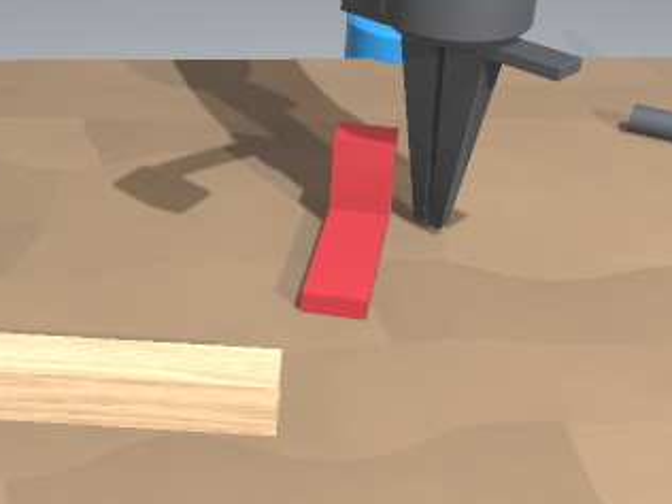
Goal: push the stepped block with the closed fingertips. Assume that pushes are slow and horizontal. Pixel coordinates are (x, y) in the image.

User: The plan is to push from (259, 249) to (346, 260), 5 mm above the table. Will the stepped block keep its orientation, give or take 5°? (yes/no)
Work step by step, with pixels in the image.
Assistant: In the image, it goes mostly right.
The center of mass is at (356, 213). Projected to the push's height, it's at (354, 232).
The push's line passes below the center of mass.
Pushing right, below the center of mass, turns it counterclockwise.
Answer: no
